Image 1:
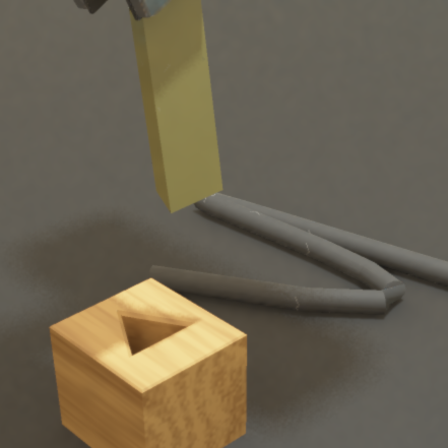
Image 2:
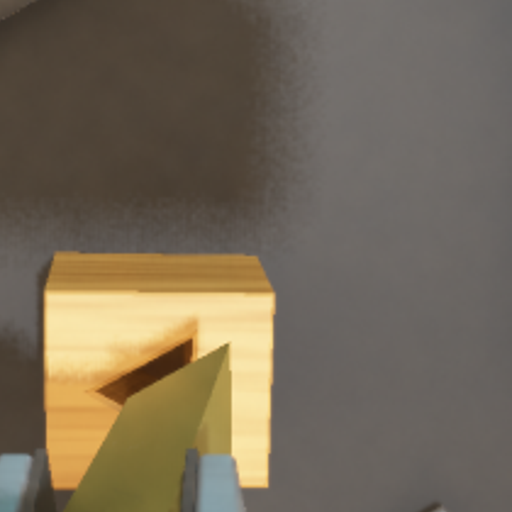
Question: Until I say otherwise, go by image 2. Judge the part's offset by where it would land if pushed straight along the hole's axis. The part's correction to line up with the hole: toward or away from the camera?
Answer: Away
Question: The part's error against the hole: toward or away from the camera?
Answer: Toward
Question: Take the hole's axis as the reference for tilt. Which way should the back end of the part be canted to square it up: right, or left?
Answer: It should be canted right.
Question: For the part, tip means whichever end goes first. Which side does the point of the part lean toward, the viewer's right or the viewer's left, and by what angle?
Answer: The viewer's right, 9°
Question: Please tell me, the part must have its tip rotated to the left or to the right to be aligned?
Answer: To the left.
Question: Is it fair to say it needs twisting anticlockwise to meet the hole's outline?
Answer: No
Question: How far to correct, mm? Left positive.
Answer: 4.4 mm
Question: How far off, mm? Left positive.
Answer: -4.4 mm
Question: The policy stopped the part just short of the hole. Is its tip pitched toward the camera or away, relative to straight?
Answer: Its tip is pitched away from the camera.
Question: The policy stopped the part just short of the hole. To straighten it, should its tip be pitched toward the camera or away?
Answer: Its tip should be pitched toward the camera.
